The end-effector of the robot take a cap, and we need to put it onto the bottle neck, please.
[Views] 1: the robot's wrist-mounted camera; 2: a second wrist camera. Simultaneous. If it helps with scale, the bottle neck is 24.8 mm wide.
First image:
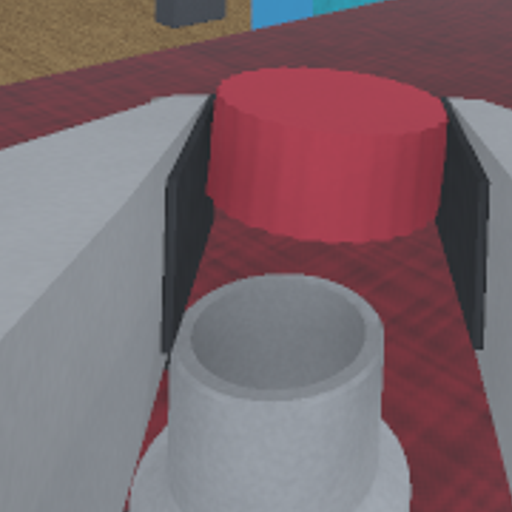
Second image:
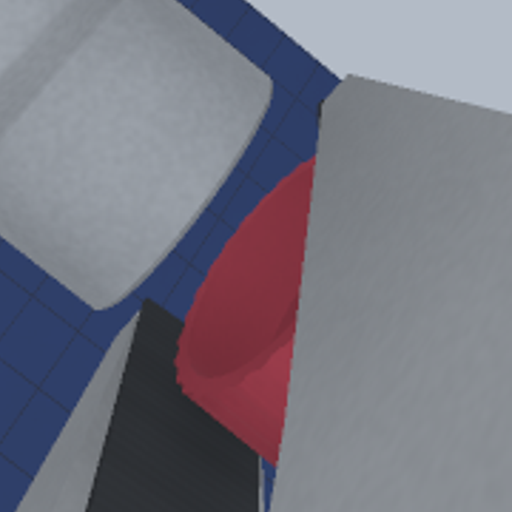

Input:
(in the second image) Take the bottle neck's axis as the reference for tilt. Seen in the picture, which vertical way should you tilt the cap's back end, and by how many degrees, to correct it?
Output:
Up, 1.9°
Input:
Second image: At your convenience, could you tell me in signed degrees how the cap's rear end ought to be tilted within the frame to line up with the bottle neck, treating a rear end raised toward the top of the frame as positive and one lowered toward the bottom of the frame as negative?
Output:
+1.9°
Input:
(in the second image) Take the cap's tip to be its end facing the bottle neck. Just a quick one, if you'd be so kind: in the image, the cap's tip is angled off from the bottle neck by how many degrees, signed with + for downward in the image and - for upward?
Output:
-1.9°
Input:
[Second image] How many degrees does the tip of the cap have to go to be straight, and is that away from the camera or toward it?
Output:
5.8°, away from the camera
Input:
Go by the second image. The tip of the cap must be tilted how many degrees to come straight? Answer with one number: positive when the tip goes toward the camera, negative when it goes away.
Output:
-5.8°
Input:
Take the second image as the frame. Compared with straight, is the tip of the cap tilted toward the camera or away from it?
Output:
The tip is tilted 5.8° toward the camera.
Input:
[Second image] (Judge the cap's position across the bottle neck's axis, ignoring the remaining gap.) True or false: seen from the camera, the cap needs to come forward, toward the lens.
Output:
True
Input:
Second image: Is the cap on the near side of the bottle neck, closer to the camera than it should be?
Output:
No
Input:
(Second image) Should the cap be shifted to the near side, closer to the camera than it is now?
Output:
Yes
